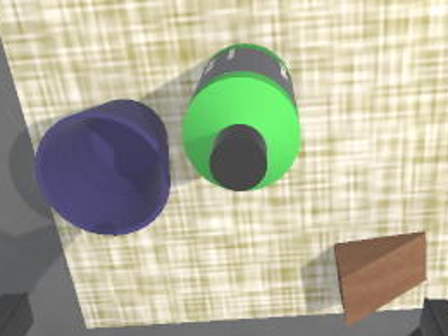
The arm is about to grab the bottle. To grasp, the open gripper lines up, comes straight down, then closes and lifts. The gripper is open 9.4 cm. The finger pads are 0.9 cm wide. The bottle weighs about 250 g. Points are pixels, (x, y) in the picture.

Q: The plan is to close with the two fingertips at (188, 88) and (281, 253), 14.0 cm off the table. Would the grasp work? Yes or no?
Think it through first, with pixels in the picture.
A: Way in: clear.
Between the pads: nothing. They close 0.8 cm short of it.
Answer: No
